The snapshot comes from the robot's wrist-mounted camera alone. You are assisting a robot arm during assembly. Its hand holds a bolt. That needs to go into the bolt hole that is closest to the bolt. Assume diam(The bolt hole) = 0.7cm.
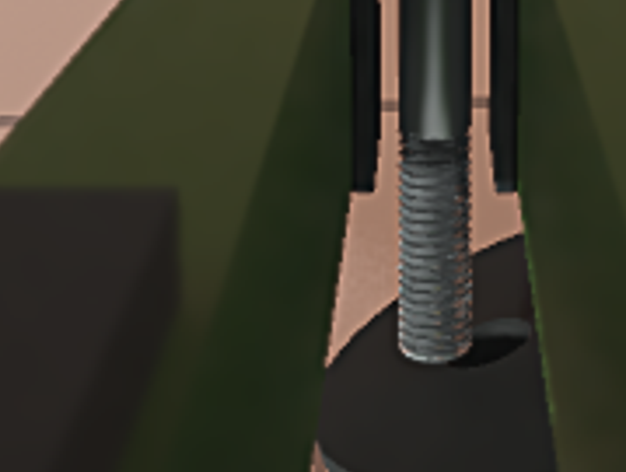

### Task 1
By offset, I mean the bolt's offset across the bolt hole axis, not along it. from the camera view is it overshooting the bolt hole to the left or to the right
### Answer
to the left
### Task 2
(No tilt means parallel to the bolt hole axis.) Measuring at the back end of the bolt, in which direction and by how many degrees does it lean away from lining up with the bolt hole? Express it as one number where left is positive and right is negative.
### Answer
-19°
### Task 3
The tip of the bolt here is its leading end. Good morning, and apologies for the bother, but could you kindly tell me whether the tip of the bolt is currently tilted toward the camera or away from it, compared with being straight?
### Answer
Away
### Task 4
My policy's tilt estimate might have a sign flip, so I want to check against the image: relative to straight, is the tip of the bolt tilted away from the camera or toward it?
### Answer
The tip is tilted away from the camera.
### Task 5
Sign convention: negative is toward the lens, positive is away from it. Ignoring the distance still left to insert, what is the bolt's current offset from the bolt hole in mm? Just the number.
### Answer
-1.7
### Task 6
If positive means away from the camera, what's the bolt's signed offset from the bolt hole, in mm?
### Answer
-1.7 mm
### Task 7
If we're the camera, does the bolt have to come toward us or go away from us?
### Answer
away from us
